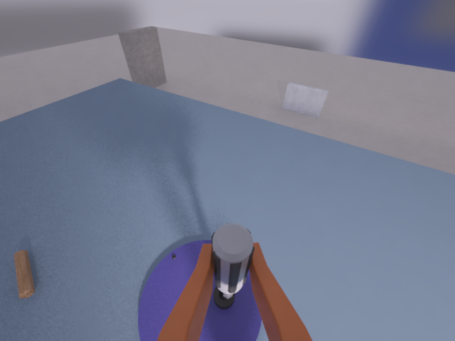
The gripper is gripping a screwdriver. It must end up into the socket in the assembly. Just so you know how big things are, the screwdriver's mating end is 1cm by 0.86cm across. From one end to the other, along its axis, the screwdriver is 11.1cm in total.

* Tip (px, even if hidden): [227, 293]
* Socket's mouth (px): [224, 293]
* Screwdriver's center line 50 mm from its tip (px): [229, 275]
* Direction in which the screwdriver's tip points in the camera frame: [-0.03, 0.72, 0.70]
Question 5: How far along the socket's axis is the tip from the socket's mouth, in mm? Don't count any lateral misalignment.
Can't tell exactly when looking along the axis: roughly 0 to 19 mm. A look from the side would settle it.
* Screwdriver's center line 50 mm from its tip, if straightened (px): [229, 275]
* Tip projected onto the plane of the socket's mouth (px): [227, 296]
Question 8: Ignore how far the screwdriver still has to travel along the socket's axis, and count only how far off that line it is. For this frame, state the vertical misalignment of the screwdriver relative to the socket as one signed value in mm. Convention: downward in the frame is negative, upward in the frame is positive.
-2.1 mm
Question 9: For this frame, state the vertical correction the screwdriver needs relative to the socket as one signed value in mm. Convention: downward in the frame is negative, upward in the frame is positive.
+2.1 mm
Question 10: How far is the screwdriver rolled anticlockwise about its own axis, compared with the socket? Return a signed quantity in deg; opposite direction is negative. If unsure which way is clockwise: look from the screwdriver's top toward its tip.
0.0
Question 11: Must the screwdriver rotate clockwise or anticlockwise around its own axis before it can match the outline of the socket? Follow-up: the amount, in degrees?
0.0 degrees
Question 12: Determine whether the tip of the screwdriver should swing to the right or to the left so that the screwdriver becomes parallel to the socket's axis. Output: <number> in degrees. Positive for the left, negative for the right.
+0.2
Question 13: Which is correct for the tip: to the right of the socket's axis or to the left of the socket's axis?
Right
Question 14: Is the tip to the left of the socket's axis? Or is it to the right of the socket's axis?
Right
